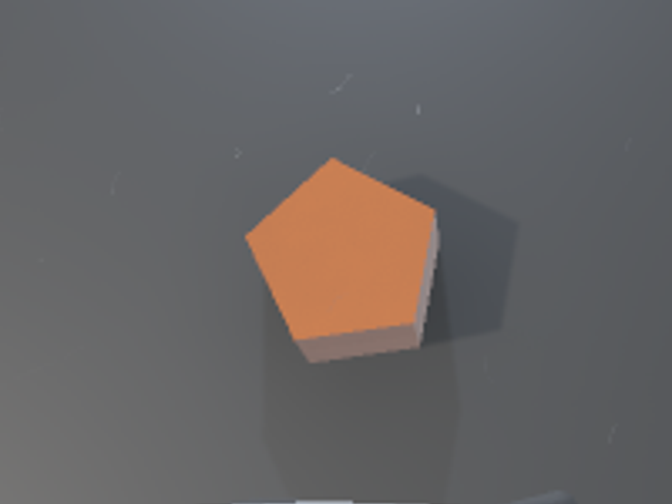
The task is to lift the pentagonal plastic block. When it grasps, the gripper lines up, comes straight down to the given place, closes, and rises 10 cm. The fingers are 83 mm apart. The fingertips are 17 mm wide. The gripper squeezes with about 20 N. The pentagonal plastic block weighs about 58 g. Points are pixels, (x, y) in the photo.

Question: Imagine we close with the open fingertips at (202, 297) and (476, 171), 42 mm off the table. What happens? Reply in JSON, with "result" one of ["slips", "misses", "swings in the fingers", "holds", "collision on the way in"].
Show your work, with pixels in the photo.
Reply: Way in: clear.
Between the pads: nothing. They close 9 mm short of it.
Answer: {"result": "misses"}
